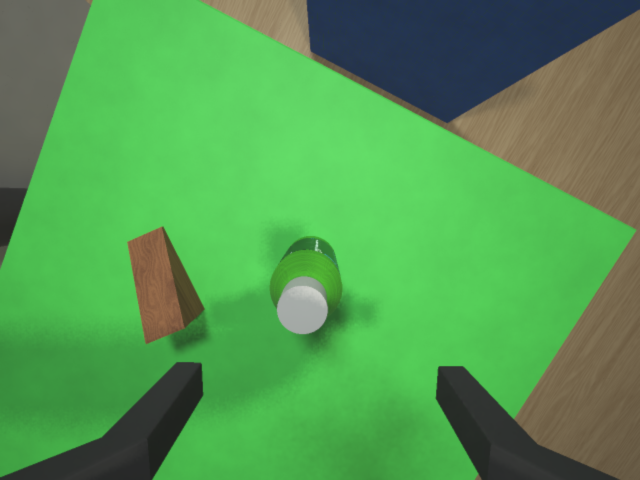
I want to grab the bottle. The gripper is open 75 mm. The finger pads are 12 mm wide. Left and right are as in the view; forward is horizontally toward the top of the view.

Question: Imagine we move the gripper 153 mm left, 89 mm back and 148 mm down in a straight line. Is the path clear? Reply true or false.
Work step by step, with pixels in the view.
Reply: Path of the gripper's tip: [319, 381] to [142, 371]
Height above the table: 198 mm to 51 mm
Nothing is in the way.
Answer: true
